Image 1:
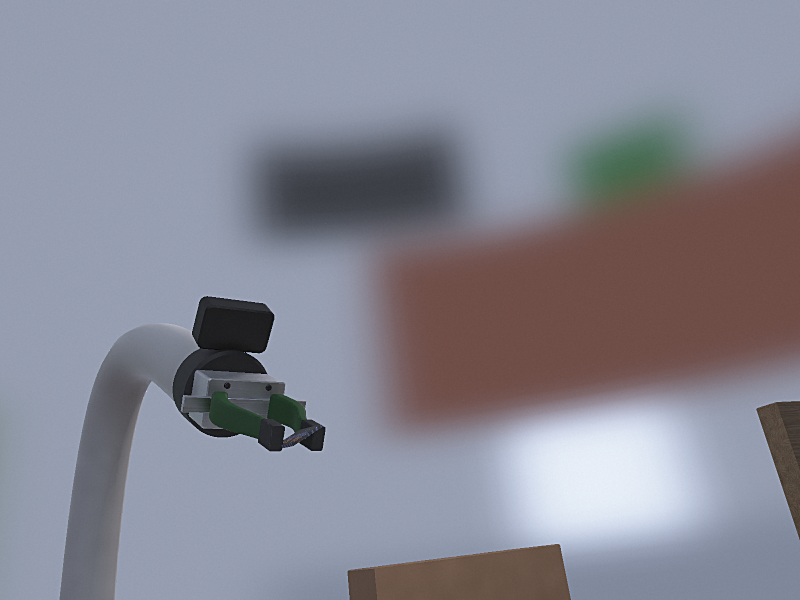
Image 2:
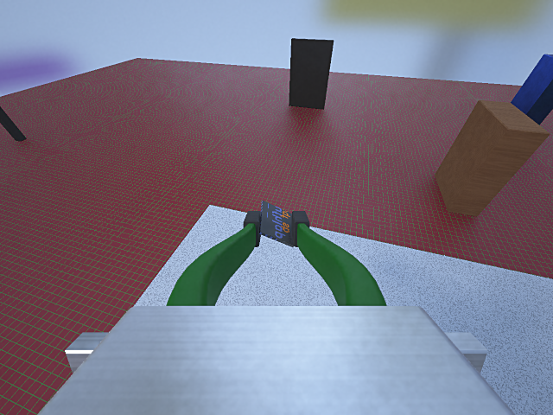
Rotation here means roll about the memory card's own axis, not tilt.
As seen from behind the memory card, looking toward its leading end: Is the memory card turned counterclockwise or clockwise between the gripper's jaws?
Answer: clockwise
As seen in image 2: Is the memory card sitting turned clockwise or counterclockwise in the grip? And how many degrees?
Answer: clockwise, 30°
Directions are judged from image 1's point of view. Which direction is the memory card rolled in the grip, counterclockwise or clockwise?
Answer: counterclockwise
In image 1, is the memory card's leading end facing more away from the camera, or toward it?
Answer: toward
